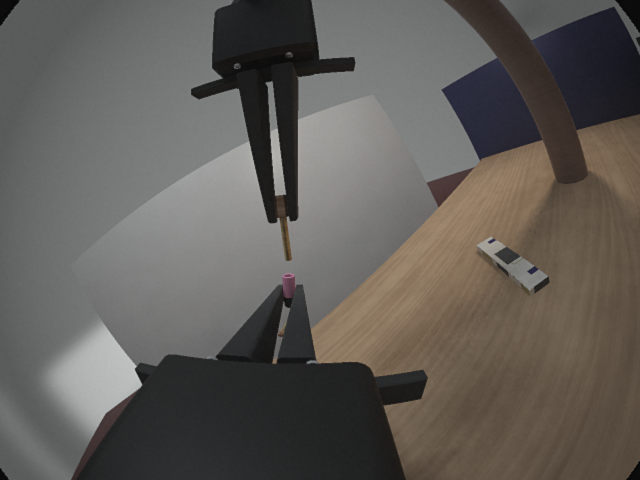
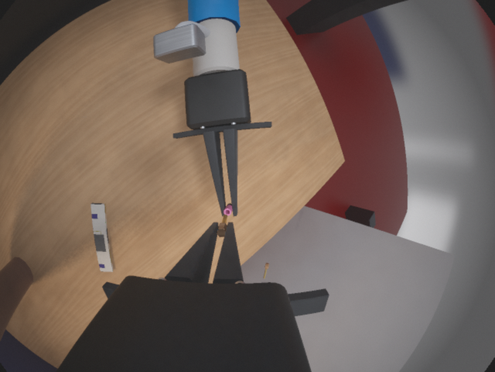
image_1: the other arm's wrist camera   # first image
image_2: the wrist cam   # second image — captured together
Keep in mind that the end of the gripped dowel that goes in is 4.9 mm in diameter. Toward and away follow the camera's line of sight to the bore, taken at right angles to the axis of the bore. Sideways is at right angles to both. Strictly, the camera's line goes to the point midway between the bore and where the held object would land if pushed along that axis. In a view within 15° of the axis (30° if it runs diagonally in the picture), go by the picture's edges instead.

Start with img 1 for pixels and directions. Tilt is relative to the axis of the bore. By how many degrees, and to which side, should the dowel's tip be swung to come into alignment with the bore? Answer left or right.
4 degrees, left
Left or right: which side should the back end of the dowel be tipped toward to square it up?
Right
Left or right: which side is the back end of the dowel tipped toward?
Left
